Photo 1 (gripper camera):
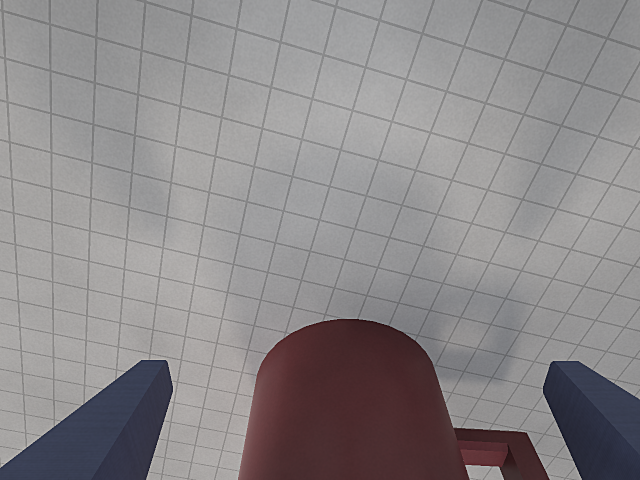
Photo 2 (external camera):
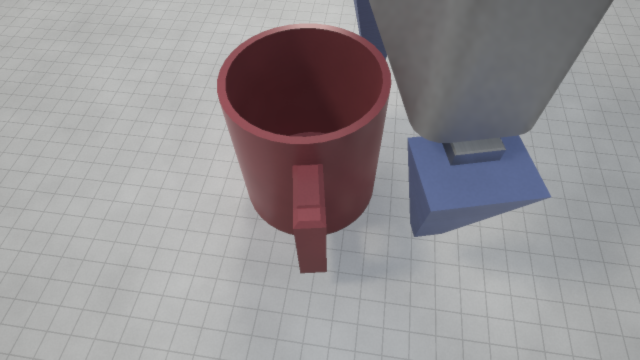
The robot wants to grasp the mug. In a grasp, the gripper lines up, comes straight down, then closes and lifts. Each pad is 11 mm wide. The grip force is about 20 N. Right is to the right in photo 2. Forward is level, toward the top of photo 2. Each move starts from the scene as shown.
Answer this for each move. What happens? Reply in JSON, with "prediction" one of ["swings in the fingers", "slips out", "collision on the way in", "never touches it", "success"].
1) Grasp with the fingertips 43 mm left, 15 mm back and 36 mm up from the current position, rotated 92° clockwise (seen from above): {"prediction": "success"}
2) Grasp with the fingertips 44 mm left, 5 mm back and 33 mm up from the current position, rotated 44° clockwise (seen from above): {"prediction": "success"}
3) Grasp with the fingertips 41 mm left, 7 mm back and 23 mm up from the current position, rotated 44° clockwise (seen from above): {"prediction": "success"}
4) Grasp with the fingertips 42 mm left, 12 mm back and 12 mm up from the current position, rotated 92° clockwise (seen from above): {"prediction": "success"}
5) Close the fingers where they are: {"prediction": "slips out"}
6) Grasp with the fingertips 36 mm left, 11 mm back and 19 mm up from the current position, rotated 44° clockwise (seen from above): {"prediction": "success"}
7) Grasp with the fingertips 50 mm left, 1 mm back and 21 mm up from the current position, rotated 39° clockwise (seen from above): {"prediction": "success"}
